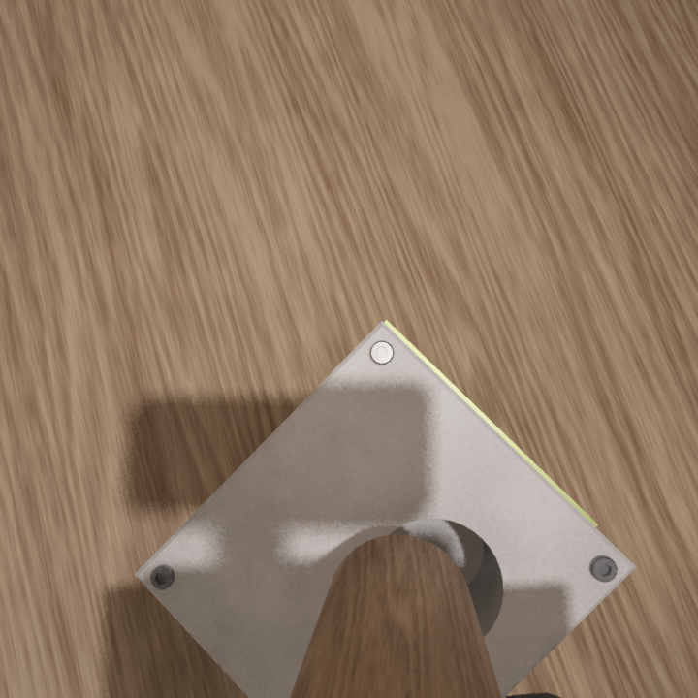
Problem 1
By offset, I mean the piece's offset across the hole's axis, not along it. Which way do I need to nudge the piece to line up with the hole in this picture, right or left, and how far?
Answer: Right, 8.1 mm

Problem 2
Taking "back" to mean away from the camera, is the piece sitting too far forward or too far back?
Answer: too far forward
